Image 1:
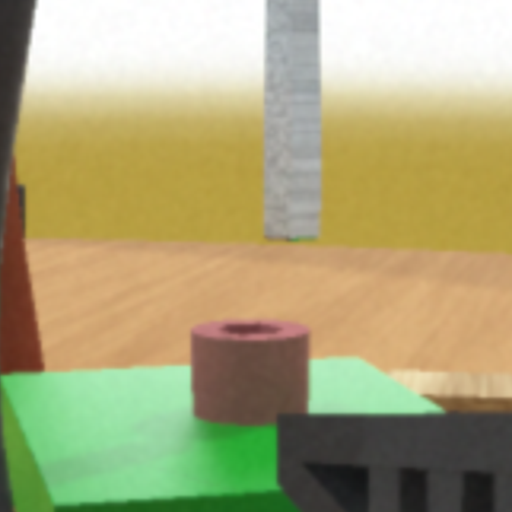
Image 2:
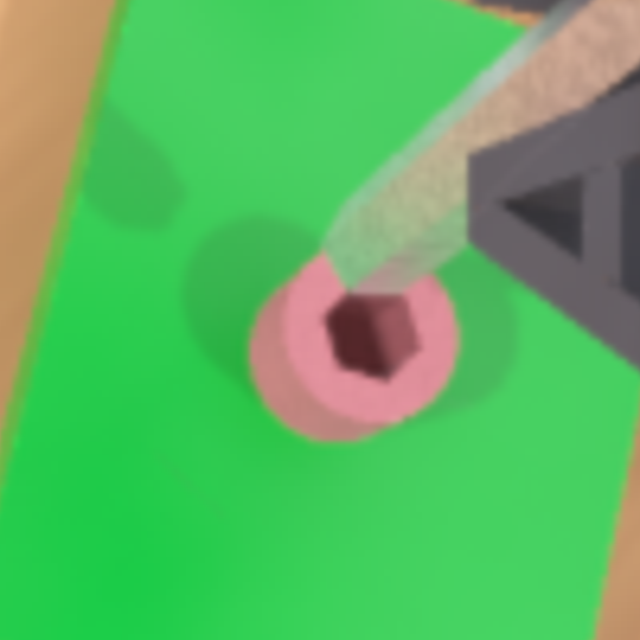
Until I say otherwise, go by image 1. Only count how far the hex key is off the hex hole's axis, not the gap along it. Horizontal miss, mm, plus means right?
4.9 mm

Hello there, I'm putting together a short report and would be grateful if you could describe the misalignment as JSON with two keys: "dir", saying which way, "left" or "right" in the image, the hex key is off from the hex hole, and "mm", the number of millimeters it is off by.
{"dir": "right", "mm": 4.9}

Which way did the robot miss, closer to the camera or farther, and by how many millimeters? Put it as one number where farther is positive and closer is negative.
-1.0 mm

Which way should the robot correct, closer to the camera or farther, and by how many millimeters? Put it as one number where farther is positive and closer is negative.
+1.0 mm

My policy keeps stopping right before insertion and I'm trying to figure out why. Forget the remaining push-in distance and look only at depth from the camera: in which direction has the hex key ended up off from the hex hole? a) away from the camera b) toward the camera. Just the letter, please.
b
